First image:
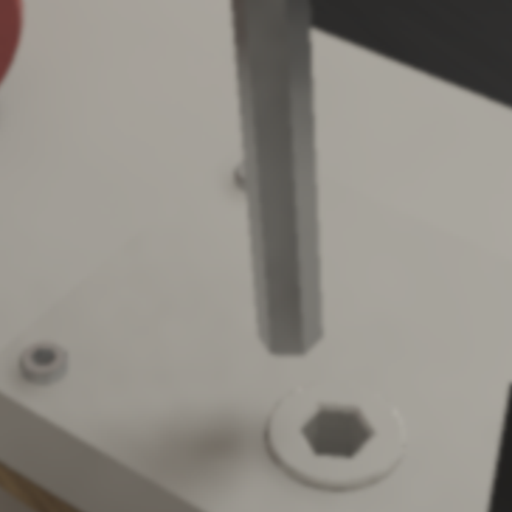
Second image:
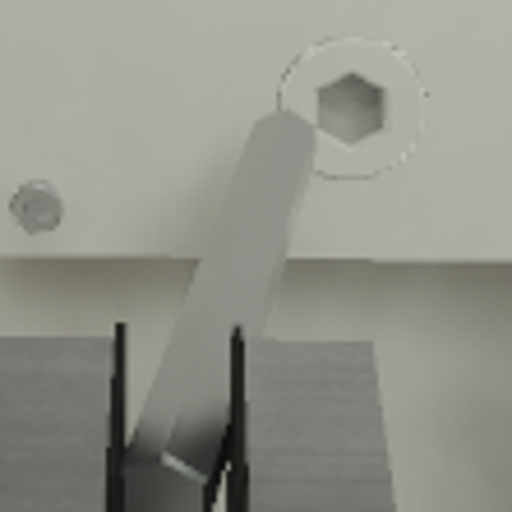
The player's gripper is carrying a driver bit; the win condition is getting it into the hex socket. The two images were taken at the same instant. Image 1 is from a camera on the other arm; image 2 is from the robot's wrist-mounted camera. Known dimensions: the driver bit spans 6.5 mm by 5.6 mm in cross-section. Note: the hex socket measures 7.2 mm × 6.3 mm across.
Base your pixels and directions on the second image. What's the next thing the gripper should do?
Tilt the driver bit's tail end 6.6° right, pivoting on its tip. Shift the driver bit 6.2 mm right and 0.9 mm away from the camera. Then guide it straight in.
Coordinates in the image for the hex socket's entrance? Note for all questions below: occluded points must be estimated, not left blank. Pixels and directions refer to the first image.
(335, 430)
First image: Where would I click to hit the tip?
(290, 339)
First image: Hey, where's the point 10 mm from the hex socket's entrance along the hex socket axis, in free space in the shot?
(342, 361)
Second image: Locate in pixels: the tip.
(284, 140)
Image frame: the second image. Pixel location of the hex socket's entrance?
(351, 111)
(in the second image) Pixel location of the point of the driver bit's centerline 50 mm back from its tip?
(199, 392)
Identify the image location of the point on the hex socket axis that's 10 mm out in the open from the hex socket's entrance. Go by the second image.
(355, 149)
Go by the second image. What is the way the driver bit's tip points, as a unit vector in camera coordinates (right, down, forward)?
[0.16, -0.48, 0.86]
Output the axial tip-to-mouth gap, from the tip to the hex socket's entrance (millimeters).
8.8 mm
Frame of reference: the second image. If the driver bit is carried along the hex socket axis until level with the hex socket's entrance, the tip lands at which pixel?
(284, 107)
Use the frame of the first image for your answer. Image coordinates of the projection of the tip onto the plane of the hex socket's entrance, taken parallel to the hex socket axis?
(286, 400)
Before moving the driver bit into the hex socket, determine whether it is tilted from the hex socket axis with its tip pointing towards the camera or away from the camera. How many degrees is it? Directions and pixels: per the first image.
towards, 4.0°
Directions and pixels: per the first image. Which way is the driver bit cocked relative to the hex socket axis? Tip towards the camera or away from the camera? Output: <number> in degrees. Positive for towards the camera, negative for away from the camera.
4.0
